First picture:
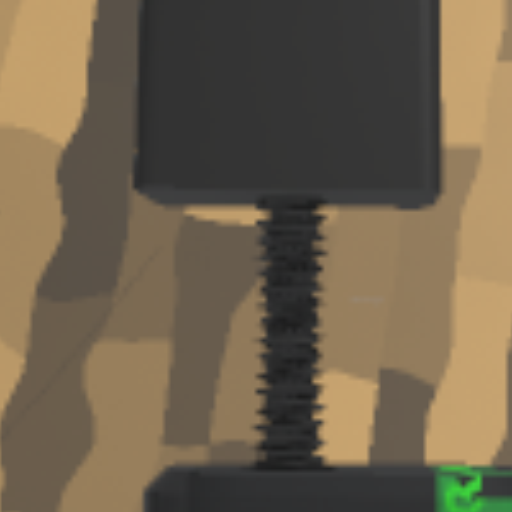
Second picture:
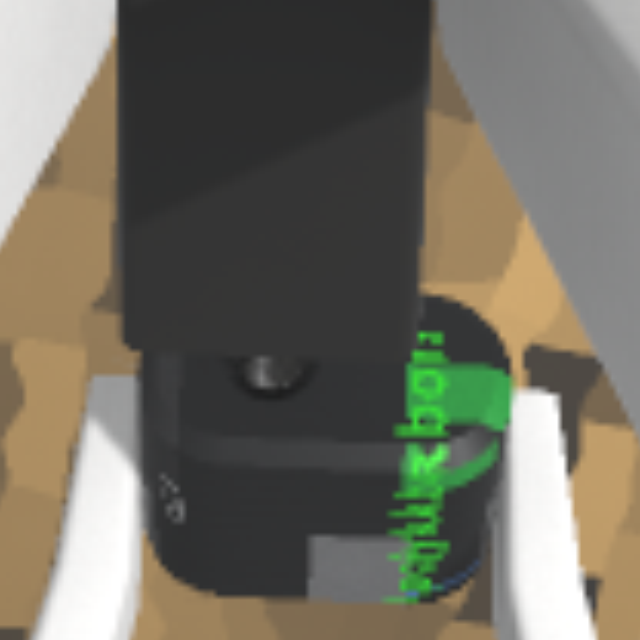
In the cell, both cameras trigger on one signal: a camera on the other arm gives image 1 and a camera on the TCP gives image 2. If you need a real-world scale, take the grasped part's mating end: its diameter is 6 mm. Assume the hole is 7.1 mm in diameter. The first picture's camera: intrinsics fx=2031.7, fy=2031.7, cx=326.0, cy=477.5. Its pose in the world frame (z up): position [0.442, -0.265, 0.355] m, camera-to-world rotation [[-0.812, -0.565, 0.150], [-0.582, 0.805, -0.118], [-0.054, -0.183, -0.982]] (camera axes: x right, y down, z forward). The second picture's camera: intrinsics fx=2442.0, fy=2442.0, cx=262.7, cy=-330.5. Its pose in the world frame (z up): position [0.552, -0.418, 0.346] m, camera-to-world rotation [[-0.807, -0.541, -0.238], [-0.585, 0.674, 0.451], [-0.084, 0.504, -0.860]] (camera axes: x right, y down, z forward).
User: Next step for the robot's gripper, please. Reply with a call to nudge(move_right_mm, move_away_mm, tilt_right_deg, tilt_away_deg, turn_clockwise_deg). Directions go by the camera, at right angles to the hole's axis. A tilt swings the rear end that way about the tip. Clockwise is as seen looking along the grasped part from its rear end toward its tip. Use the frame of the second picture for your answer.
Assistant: nudge(0.0, 0.2, 0, 0, 0)
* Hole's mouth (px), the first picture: [289, 467]
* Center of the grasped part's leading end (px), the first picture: [289, 465]
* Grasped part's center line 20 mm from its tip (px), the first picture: [291, 214]
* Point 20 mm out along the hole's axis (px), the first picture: [291, 217]
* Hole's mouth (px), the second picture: [271, 359]
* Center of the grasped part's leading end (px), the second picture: [270, 360]
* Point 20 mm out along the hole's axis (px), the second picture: [273, 232]
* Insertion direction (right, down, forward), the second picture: [-0.01, 0.71, 0.71]
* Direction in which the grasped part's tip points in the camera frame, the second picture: [-0.01, 0.71, 0.71]
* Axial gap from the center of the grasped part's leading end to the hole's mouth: 0.2 mm
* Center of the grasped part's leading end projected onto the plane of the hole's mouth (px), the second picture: [270, 361]
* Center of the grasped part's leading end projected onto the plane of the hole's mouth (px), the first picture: [289, 467]
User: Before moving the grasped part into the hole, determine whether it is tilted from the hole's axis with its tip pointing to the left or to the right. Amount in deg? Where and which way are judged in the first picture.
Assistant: 0°
